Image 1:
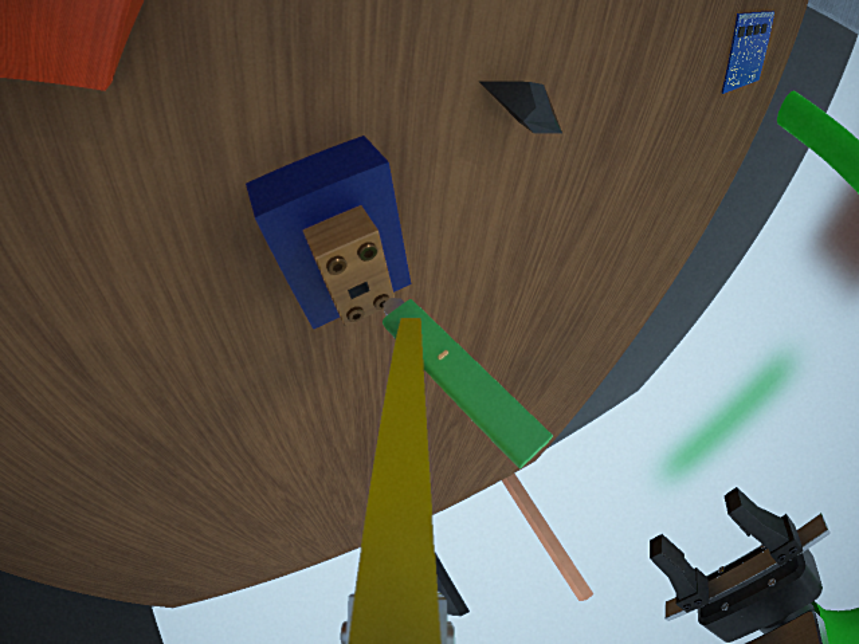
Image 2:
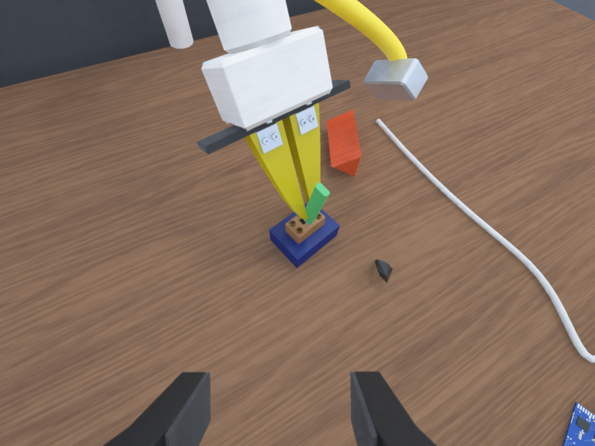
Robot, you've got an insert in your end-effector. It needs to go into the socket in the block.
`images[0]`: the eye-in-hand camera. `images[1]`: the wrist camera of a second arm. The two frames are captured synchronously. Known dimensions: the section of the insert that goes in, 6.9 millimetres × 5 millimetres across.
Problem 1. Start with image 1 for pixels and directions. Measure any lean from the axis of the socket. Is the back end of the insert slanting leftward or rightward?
It slants rightward.
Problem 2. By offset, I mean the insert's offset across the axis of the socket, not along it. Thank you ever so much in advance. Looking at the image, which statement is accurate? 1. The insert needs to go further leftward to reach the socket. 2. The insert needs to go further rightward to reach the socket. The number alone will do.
1
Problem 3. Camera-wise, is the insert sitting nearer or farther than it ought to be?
farther
